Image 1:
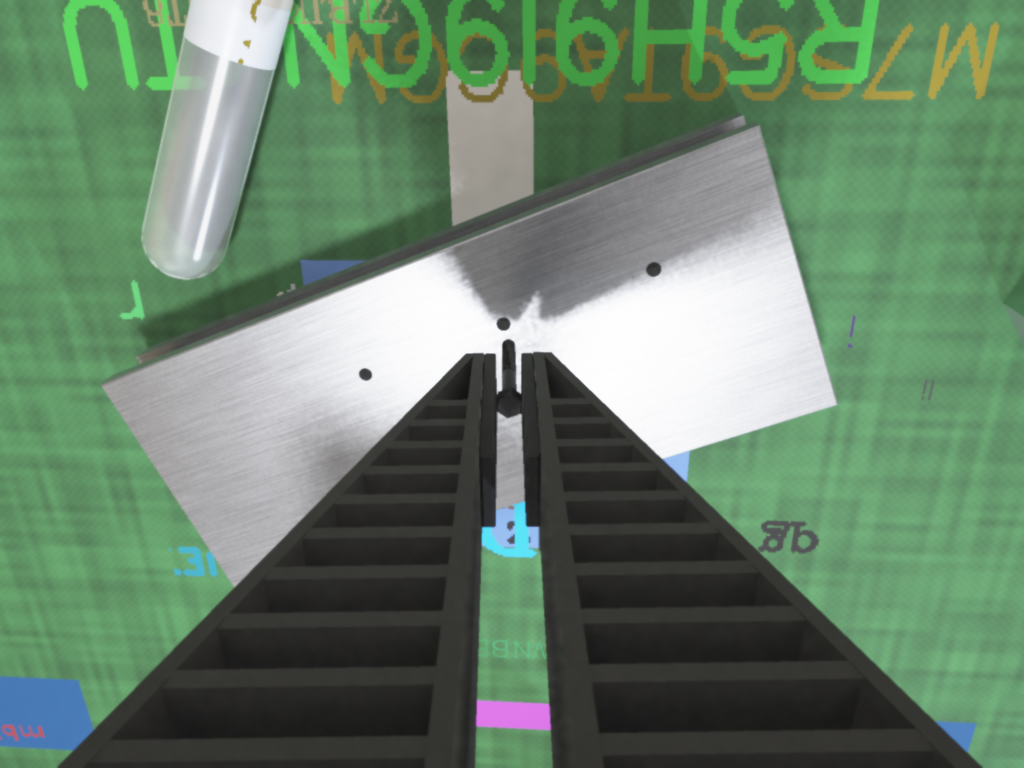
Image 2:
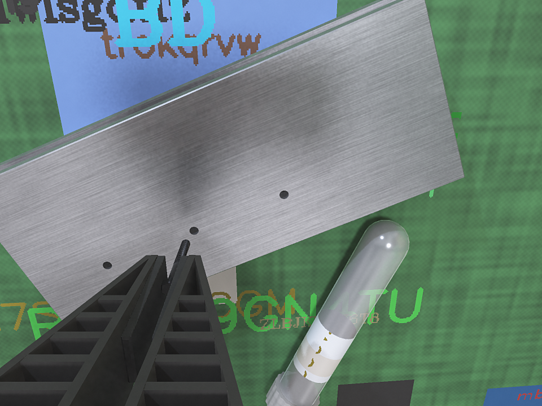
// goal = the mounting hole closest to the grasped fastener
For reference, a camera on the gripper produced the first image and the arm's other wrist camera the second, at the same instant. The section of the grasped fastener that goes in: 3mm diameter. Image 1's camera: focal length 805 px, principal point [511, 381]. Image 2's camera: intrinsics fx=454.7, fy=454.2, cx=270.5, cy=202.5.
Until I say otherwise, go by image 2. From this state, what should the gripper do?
Tilt the grasped fastener's tail end 5° right, pivoting on its tip. Move the grasped fastener 2.1 mm right. Then guide it straight in.
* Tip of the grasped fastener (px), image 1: [508, 345]
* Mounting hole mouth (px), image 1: [503, 324]
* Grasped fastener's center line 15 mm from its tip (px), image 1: [508, 376]
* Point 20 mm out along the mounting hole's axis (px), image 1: [495, 359]
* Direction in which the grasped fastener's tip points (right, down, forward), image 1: [-0.01, -0.44, 0.90]
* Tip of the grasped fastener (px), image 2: [186, 243]
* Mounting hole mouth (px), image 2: [194, 230]
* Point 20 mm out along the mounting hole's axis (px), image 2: [189, 261]
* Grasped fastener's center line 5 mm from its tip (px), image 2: [183, 250]
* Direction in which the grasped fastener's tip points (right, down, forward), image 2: [0.00, -0.40, 0.92]
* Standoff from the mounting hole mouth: 10.1 mm
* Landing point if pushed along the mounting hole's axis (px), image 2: [188, 228]
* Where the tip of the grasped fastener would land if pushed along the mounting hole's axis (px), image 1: [512, 328]

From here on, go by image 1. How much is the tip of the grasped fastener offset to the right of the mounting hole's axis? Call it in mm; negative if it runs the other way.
2.1

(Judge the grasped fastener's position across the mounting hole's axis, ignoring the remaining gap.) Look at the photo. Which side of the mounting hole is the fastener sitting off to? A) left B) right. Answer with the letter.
B
